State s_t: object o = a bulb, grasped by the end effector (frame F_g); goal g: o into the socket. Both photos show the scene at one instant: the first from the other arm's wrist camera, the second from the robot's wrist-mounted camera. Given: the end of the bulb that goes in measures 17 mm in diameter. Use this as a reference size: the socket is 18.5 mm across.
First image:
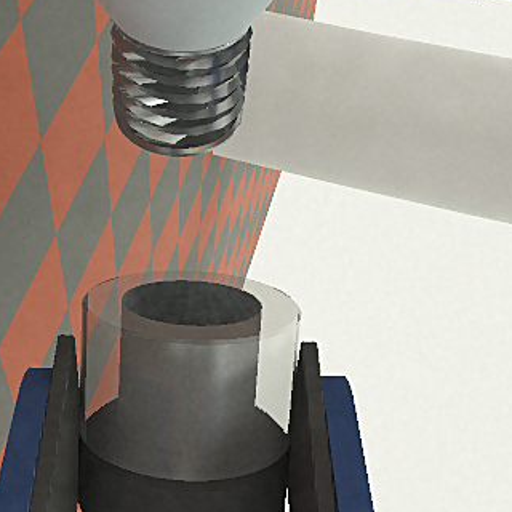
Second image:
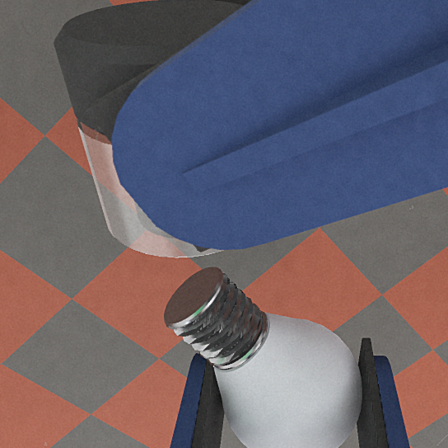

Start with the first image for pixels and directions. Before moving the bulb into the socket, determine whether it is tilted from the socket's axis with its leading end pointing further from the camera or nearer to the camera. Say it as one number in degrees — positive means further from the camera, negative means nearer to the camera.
35
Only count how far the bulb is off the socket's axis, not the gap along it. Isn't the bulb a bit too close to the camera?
No
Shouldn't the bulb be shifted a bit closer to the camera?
Yes
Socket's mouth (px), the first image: [191, 301]
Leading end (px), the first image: [177, 115]
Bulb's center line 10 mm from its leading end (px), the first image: [180, 53]
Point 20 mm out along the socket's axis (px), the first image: [199, 151]
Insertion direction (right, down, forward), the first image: [-0.05, 0.97, 0.24]
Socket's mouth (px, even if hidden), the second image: [191, 207]
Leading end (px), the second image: [191, 294]
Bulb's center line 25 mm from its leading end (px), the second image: [261, 359]
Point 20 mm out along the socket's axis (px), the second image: [204, 291]
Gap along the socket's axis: 24 mm
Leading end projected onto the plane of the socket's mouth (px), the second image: [173, 197]
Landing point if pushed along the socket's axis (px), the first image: [169, 291]
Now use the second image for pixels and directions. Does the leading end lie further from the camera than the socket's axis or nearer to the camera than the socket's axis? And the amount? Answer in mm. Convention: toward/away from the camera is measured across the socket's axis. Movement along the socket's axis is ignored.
4 mm further
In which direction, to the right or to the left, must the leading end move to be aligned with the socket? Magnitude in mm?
3 mm right
